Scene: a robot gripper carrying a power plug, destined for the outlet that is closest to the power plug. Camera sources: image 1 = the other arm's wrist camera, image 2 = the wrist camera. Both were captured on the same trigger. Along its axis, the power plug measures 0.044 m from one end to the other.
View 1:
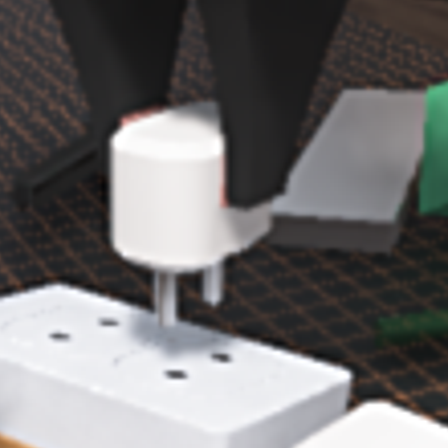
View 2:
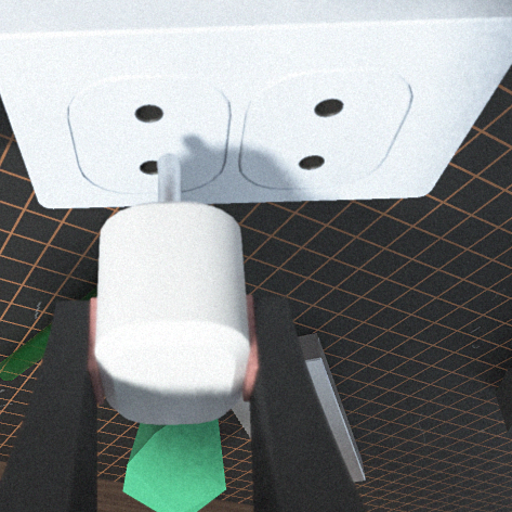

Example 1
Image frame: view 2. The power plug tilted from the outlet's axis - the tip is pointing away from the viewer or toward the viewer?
away
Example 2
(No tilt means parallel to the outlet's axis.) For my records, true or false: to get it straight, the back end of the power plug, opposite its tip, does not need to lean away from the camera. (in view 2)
False
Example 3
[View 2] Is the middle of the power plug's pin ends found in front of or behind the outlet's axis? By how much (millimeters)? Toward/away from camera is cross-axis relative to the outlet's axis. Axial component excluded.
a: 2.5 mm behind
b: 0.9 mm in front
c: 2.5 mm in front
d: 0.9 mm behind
b
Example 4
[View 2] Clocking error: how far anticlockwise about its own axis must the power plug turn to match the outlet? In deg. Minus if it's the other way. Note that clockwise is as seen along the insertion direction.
0.0
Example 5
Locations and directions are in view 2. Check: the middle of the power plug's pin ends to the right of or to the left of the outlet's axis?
right
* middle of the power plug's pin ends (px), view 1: [190, 311]
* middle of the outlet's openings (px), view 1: [199, 366]
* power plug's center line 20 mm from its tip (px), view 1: [192, 229]
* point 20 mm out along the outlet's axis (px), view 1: [208, 284]
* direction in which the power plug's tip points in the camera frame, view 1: [0.00, 0.84, 0.54]
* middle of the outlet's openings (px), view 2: [150, 142]
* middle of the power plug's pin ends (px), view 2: [169, 191]
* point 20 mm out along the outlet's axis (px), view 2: [152, 225]
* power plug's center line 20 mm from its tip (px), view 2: [171, 273]
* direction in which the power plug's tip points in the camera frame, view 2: [-0.01, -0.88, 0.48]
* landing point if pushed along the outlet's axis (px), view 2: [168, 139]
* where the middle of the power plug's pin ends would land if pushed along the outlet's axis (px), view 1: [184, 362]
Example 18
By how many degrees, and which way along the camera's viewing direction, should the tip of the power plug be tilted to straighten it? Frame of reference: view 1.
6.9° toward the camera
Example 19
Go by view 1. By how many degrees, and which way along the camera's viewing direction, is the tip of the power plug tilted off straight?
6.9° away from the camera
